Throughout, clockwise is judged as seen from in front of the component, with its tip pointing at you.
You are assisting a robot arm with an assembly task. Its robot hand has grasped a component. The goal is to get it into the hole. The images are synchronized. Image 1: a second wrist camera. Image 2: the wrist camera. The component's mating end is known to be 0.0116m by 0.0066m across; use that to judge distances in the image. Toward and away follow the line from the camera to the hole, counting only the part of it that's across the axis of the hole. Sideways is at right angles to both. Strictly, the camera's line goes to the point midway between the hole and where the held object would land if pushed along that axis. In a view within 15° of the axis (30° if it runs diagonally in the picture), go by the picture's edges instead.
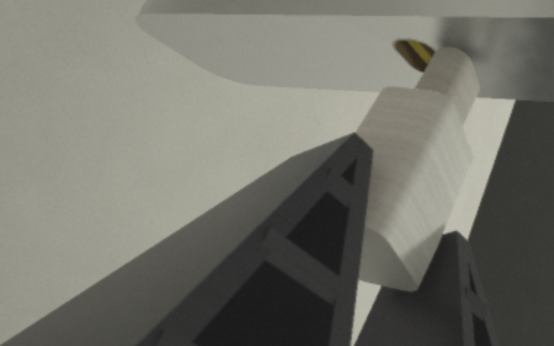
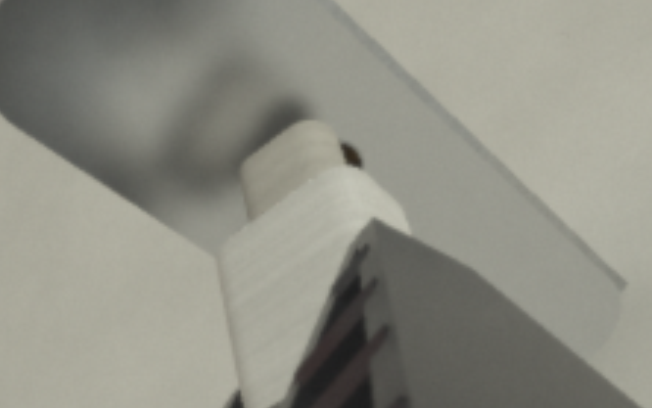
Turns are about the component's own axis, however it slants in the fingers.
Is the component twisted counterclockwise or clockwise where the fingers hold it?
counterclockwise
